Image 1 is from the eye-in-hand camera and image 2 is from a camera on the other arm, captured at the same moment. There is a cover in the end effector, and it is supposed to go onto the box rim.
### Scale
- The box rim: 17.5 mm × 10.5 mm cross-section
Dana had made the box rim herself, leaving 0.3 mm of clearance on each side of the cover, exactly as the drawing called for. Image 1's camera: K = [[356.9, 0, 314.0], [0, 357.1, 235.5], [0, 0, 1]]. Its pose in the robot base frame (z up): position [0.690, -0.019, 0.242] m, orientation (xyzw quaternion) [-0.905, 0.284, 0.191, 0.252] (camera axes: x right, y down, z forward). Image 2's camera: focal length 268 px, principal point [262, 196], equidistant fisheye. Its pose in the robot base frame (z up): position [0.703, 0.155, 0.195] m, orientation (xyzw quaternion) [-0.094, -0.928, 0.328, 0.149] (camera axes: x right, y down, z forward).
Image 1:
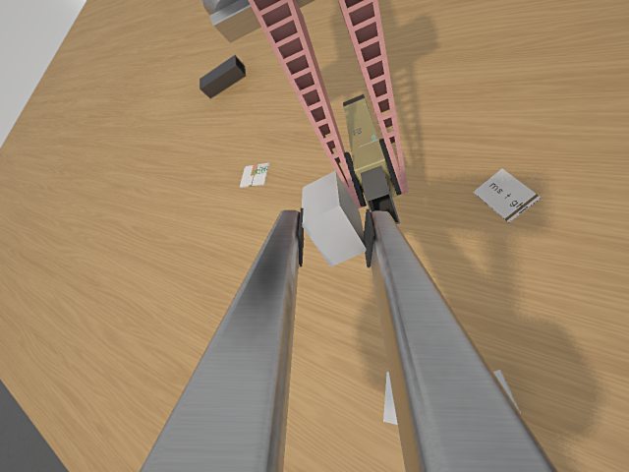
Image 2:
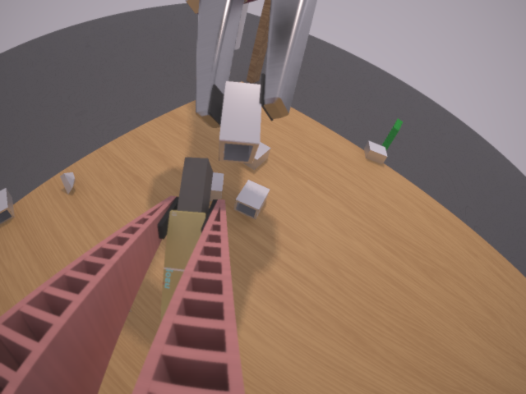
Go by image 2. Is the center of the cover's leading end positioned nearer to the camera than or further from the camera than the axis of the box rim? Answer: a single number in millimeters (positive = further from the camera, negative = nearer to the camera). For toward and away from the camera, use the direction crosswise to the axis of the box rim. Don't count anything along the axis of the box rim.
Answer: -17.3
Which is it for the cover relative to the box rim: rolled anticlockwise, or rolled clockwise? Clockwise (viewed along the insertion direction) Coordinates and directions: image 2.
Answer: Anticlockwise
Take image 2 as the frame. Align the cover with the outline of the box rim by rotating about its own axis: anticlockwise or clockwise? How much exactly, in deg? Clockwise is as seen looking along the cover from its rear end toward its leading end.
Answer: Clockwise, 6.9°
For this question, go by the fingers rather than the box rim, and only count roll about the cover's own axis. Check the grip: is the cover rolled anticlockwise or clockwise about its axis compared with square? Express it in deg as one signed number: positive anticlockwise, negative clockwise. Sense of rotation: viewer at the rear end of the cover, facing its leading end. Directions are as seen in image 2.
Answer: 30.0
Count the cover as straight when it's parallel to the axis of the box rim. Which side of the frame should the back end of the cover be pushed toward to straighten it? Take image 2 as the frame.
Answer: Right
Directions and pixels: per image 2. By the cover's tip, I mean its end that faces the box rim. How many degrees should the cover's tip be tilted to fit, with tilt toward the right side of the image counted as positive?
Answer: -1.8°
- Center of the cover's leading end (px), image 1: [331, 199]
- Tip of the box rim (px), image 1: [383, 211]
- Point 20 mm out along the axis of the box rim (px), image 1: [390, 239]
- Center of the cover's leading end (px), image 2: [237, 153]
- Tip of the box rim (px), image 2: [199, 164]
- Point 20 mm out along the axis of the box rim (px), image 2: [205, 127]
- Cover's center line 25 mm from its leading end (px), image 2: [241, 102]
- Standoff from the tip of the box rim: 0.6 mm
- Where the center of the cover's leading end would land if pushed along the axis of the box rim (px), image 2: [237, 154]
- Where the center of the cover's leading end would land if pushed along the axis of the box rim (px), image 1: [331, 198]
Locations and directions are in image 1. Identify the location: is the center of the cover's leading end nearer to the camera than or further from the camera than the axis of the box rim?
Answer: Nearer
